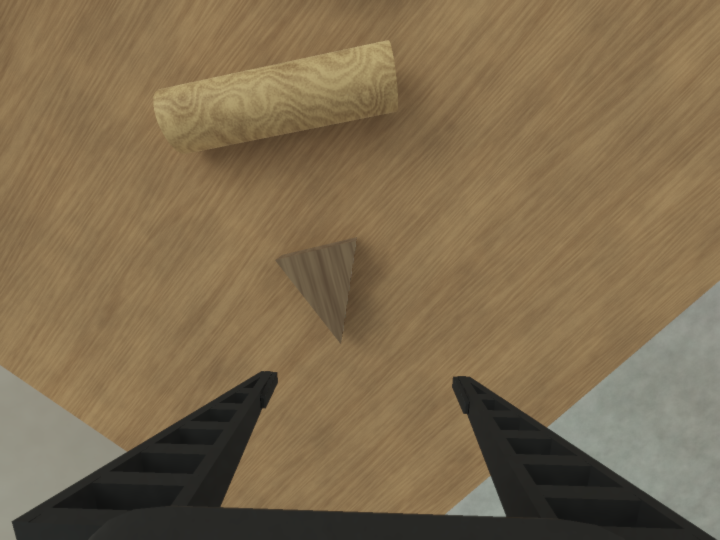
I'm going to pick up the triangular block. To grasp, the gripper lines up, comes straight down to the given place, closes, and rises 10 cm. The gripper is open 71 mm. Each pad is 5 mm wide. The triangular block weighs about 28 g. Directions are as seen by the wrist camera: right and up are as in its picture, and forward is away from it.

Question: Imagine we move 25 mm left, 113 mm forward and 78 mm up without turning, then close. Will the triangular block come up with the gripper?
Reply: No

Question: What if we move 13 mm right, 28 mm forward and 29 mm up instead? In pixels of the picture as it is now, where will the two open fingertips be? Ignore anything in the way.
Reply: [317, 300] and [462, 303]

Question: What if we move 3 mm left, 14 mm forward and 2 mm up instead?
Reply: [279, 361] and [437, 365]

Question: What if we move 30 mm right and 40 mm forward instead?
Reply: [353, 353] and [489, 356]

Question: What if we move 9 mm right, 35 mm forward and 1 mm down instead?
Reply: [311, 357] and [450, 361]

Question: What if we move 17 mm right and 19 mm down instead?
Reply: [318, 423] and [492, 428]

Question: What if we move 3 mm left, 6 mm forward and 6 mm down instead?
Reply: [275, 386] and [442, 390]

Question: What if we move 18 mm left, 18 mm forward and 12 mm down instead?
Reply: [248, 391] and [402, 395]

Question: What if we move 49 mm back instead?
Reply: [234, 434] and [502, 442]
